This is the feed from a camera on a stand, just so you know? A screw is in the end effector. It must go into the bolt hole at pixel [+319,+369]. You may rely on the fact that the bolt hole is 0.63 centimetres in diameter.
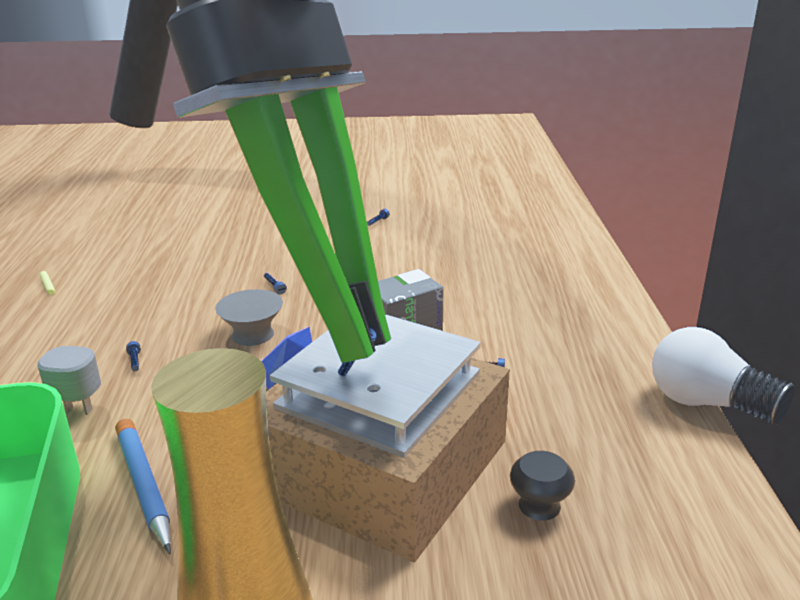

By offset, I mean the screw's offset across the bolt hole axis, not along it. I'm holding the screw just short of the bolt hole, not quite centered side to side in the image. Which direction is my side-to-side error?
Rightward.

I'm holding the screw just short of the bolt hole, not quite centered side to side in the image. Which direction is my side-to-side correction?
Leftward.

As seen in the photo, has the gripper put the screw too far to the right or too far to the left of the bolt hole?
It has put it too far to the right.

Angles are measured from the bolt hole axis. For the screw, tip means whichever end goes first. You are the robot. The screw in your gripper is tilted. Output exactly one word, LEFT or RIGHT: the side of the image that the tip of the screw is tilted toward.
LEFT

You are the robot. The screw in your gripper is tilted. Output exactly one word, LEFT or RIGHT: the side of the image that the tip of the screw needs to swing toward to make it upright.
RIGHT

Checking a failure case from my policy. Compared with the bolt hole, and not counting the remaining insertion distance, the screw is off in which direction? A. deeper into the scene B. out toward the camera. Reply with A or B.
B

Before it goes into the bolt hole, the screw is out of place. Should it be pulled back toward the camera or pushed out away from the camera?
Pushed out

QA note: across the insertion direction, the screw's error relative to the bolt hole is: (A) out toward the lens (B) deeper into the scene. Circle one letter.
A
